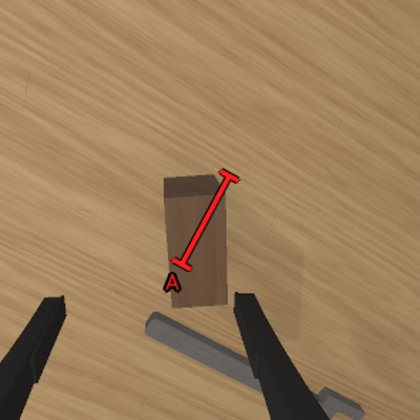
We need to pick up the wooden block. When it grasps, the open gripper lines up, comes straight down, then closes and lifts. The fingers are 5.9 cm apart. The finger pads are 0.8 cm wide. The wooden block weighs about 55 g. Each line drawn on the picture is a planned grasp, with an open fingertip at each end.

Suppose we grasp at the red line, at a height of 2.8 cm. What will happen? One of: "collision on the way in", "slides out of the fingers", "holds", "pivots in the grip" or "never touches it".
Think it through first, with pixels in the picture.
Open fingertips: (181, 264) and (229, 175)
Way in: a finger hits the wooden block at (189, 281).
Answer: collision on the way in
